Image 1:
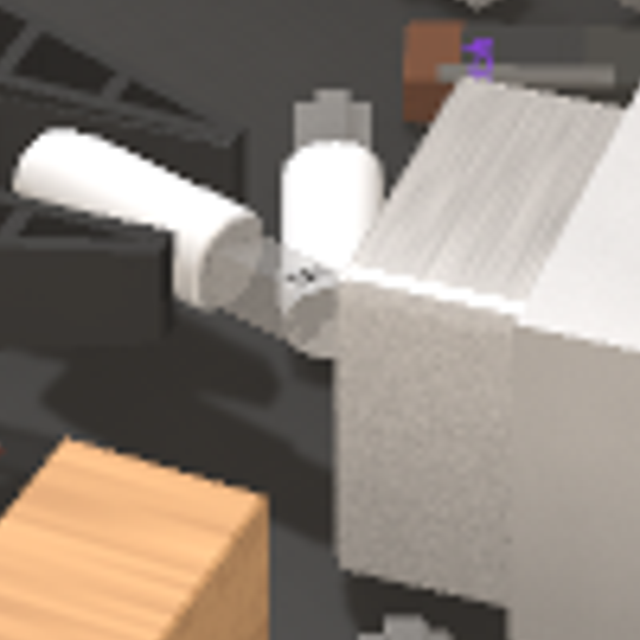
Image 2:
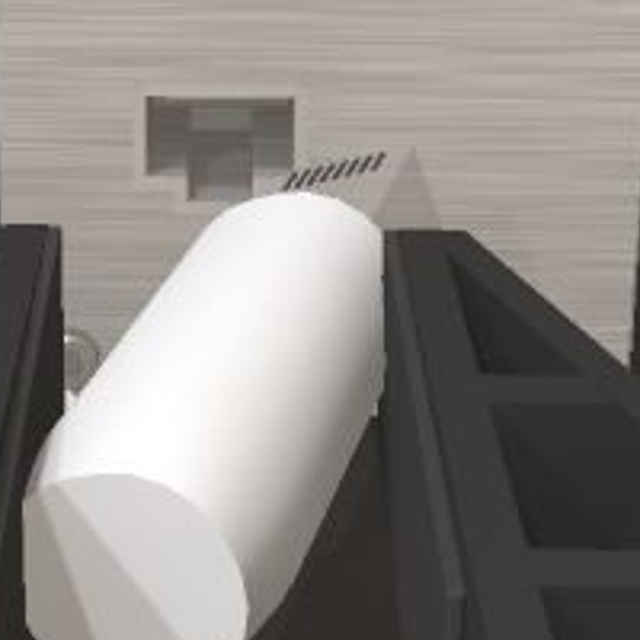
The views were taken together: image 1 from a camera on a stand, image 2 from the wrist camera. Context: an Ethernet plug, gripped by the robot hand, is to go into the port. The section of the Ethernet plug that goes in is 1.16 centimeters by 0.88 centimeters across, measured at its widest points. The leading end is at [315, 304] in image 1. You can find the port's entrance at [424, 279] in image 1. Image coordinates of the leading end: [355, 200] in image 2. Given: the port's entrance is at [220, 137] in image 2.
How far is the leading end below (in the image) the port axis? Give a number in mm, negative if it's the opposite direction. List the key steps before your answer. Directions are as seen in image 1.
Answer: Leading end at [315, 304], port at [424, 279]
Gap along the axis ≈ 12.0 mm
Pushed straight in, it lands at [398, 322]
Its miss has a component of 47.6 px toward the bottom of the picture
Scale that way ≈ 7.5 px/mm
Offset = 47.6 / 7.5 = 6.3 mm
=> 6.3
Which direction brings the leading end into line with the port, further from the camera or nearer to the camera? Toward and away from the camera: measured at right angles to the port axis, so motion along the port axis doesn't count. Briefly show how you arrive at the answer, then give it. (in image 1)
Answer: Image 1: leading end at [315, 304], port at [424, 279]
Image 2: leading end at [355, 200], port at [220, 137]
Let g be the gap along the axis, d the offset away from image 1's camera, and s the offset downward in image 1
s ≈ 6.3 mm
In image 1 it looks 13.7 mm out along the axis: 0.96 g - 0.27 d = 13.7
In image 2 it looks 10.1 mm across the axis (right is positive): -0.76 d + 0.65 s = 10.1
Solving: g = 12.0 mm, d = -7.9 mm
=> further
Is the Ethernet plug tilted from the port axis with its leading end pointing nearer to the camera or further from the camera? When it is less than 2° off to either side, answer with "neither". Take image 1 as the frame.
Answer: nearer
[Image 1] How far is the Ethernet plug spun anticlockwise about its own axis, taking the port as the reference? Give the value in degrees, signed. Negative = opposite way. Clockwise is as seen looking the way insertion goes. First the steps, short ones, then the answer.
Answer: Across its leading end, its midline runs from [308, 334] to [323, 274]
Matched to the port, that would run from [315, 330] to [315, 278]
So it's rolled about 21° anticlockwise
=> 21
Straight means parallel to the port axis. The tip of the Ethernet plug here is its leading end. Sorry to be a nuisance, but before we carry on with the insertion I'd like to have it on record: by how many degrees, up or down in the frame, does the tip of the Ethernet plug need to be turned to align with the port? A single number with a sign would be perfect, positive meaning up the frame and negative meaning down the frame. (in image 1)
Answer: +12°
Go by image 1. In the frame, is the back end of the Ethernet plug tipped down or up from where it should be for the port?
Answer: up
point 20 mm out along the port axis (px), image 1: [288, 250]
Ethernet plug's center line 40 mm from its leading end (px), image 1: [93, 195]
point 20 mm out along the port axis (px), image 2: [219, 250]
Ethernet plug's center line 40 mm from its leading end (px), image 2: [181, 487]
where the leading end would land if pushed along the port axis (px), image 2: [346, 136]
